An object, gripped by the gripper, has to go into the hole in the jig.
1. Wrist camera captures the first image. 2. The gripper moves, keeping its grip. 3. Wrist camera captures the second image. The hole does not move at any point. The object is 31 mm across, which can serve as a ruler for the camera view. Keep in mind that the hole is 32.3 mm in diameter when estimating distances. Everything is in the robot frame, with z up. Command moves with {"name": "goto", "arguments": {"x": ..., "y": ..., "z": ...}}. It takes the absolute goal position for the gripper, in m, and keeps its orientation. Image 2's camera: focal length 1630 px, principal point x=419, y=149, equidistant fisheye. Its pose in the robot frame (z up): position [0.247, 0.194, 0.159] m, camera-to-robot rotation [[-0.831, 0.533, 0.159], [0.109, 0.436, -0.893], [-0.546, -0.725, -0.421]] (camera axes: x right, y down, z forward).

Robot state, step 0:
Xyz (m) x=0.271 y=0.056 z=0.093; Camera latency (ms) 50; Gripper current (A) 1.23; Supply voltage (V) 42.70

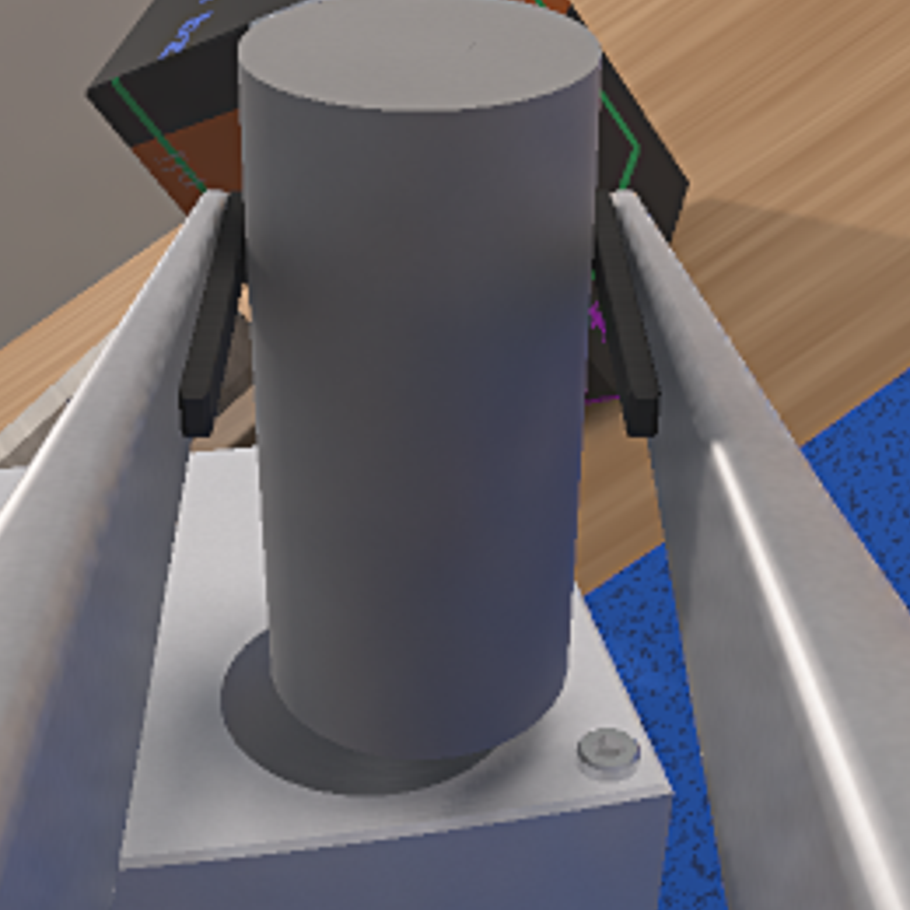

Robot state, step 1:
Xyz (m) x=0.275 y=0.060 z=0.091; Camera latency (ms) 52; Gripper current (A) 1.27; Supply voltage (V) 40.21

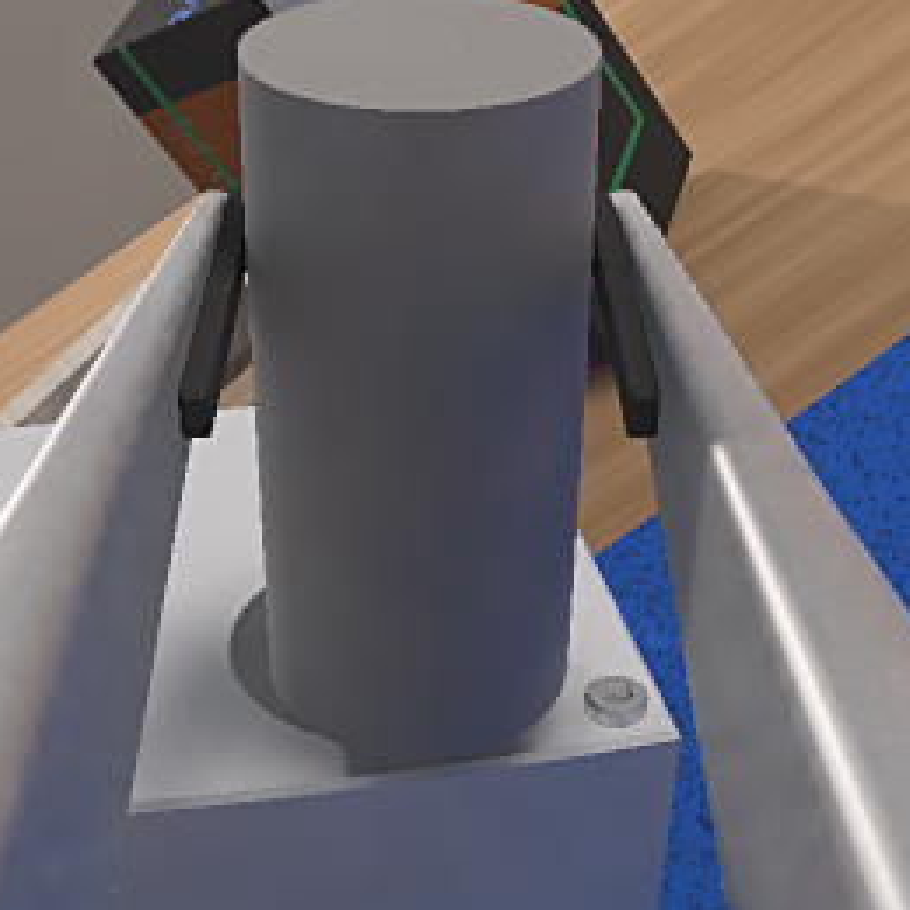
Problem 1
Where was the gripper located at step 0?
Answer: x=0.271 y=0.056 z=0.093
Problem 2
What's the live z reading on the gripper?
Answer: 0.091 m
